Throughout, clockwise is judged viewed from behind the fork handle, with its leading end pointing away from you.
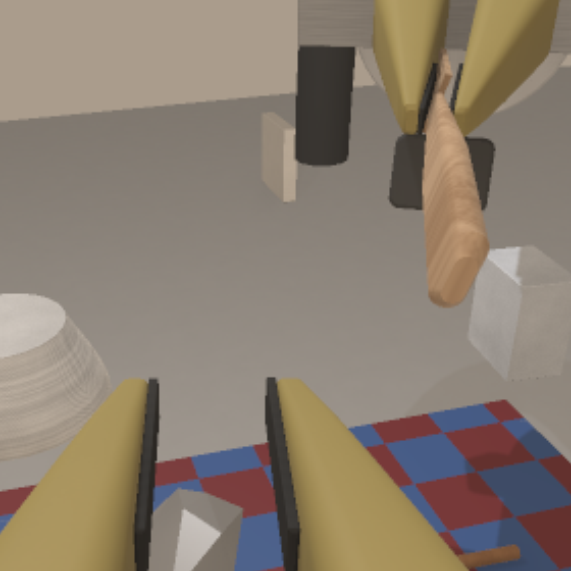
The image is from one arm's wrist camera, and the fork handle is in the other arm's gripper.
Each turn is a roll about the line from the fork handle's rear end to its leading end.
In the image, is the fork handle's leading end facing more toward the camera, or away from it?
Toward
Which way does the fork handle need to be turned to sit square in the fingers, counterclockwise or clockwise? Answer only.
Clockwise
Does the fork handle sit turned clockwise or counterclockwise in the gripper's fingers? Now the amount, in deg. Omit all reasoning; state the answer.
17° counterclockwise
